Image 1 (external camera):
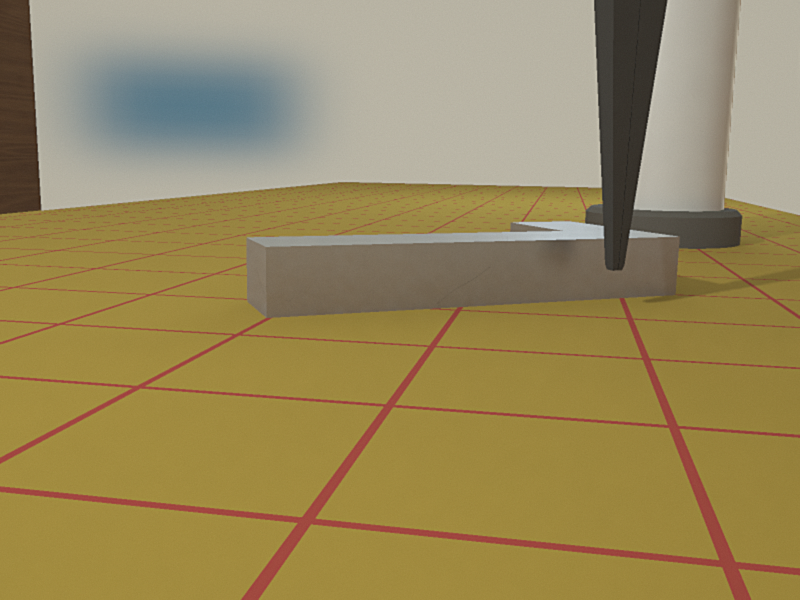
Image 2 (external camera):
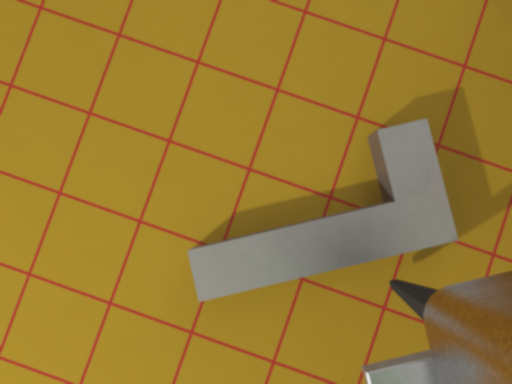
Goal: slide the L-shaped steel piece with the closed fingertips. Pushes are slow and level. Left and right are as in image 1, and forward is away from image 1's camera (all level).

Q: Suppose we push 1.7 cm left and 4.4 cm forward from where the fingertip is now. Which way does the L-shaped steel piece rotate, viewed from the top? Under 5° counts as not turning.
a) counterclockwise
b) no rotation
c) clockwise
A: a
